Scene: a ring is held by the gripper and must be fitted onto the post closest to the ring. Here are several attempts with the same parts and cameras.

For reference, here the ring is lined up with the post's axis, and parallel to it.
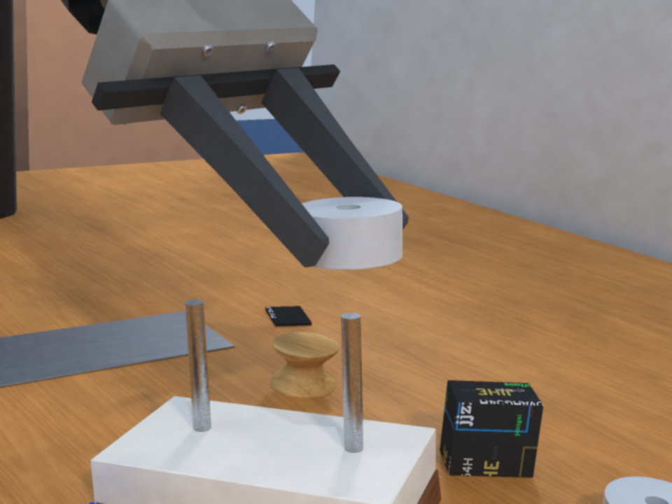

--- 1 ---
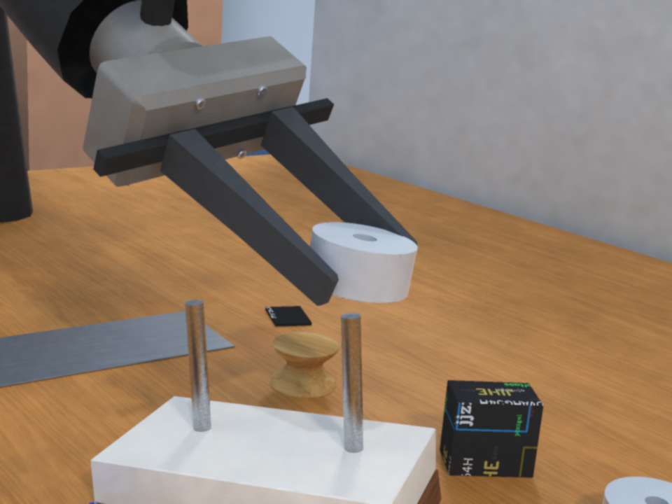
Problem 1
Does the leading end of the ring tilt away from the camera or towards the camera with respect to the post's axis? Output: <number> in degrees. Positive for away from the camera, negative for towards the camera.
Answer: 1
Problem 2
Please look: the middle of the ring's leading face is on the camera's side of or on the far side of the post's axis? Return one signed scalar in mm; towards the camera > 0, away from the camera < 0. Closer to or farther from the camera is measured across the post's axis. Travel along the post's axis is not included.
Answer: -1
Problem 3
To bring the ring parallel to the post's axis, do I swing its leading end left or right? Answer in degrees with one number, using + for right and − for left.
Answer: 12
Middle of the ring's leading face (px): (356, 284)
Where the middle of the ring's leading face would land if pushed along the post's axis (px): (356, 315)

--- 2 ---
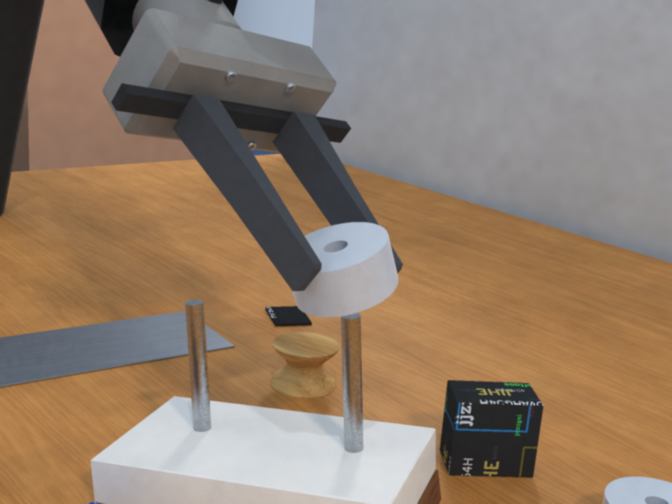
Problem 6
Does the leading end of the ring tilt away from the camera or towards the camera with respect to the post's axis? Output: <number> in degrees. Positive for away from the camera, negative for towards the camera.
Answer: 11
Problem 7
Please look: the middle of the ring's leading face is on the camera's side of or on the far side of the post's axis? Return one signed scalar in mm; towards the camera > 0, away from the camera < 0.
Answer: 0
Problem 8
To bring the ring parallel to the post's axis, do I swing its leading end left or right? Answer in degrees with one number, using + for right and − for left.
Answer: -12
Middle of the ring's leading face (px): (347, 289)
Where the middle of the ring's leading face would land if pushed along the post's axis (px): (347, 315)

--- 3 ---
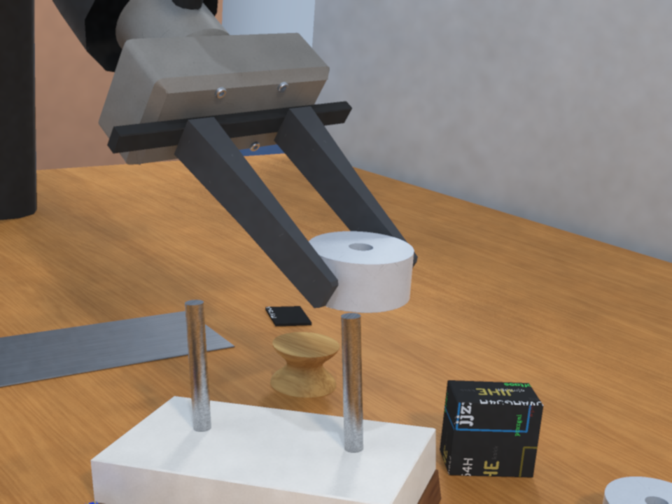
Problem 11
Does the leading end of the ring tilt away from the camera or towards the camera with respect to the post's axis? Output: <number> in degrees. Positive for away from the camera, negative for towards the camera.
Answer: 4
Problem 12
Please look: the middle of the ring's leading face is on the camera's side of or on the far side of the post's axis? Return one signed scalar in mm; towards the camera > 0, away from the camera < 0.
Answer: -3
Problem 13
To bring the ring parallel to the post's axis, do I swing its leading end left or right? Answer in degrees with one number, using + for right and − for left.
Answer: 5
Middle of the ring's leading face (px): (357, 293)
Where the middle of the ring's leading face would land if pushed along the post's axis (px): (358, 313)

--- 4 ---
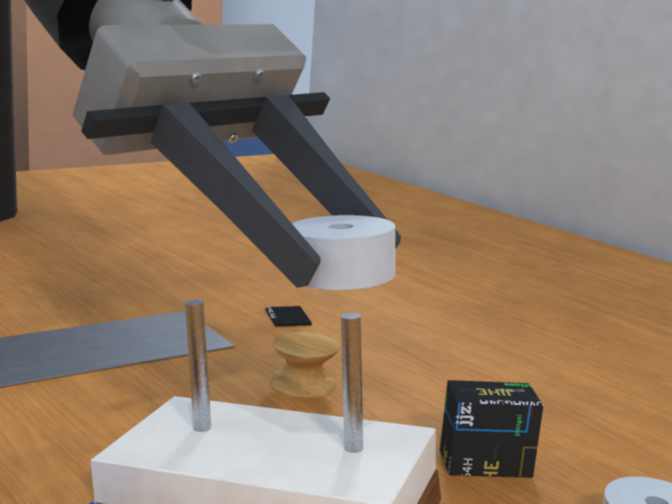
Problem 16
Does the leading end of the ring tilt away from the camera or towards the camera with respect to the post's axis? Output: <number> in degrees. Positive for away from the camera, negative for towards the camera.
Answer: 0
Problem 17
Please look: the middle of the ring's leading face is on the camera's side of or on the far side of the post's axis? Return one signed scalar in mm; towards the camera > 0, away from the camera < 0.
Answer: 3
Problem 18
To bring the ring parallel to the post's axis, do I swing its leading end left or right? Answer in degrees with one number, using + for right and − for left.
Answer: 0
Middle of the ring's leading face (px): (342, 275)
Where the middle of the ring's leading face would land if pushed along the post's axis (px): (343, 318)

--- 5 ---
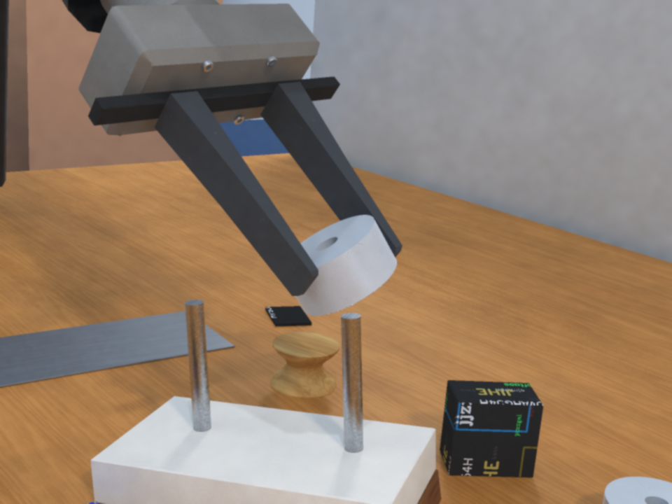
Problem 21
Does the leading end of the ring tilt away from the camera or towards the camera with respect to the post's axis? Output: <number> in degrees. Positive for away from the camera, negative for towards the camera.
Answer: 6
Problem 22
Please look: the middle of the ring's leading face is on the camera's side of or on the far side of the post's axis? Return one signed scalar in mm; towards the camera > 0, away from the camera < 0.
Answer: 0
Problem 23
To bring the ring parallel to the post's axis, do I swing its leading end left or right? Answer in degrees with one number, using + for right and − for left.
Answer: -26
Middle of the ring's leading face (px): (350, 285)
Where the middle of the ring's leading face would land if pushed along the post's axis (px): (350, 315)

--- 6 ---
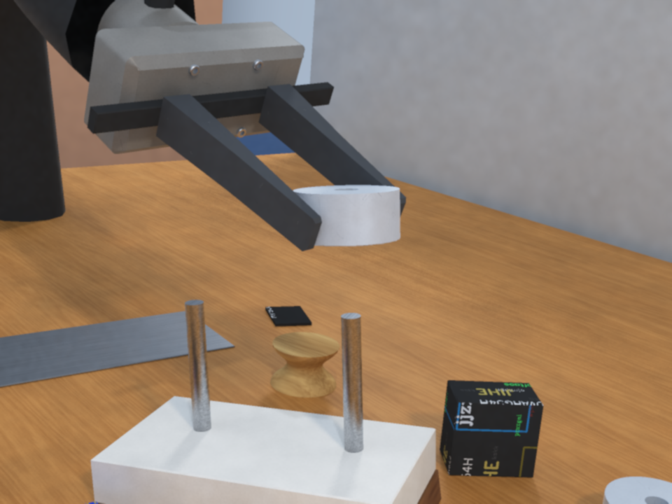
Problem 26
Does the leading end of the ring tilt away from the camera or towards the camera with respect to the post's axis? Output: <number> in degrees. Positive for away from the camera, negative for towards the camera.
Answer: -6
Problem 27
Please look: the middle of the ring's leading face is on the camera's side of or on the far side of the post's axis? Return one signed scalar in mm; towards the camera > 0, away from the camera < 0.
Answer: -3
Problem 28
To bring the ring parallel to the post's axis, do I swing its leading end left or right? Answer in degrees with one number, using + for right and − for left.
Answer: 0
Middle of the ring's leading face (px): (347, 239)
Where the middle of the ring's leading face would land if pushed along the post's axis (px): (348, 313)

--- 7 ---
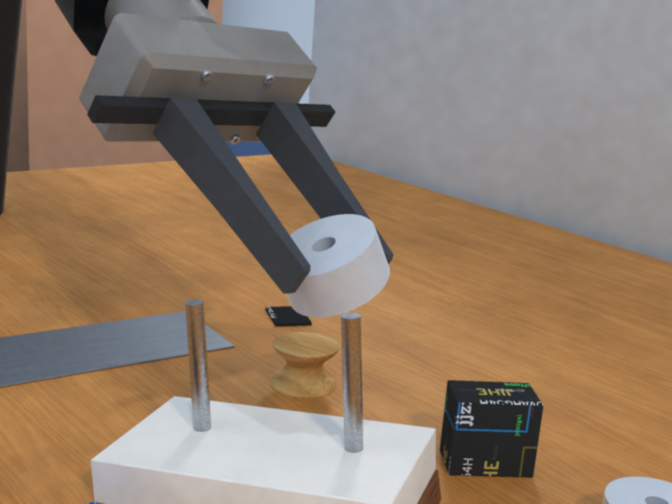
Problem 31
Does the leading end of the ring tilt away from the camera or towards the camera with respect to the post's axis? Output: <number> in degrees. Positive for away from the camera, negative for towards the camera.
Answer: 17
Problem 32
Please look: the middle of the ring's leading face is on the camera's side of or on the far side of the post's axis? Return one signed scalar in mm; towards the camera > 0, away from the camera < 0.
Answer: 0
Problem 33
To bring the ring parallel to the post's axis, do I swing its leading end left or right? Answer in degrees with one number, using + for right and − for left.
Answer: -17
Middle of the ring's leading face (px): (339, 284)
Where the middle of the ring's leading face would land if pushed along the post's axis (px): (340, 316)
